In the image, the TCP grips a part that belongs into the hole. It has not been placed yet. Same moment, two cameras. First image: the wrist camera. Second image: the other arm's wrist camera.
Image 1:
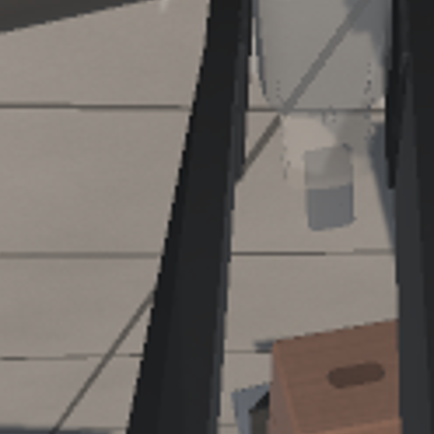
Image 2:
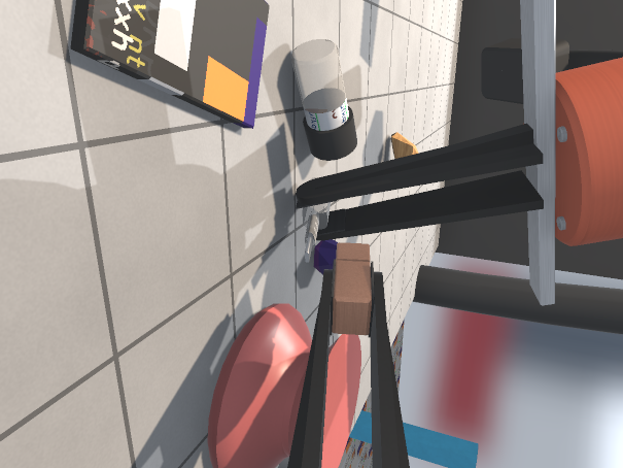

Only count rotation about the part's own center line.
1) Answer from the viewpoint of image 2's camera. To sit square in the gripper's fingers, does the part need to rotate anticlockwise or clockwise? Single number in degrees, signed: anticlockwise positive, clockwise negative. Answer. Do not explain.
13

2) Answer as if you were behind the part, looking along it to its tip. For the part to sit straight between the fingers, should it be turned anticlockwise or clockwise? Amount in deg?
13° clockwise
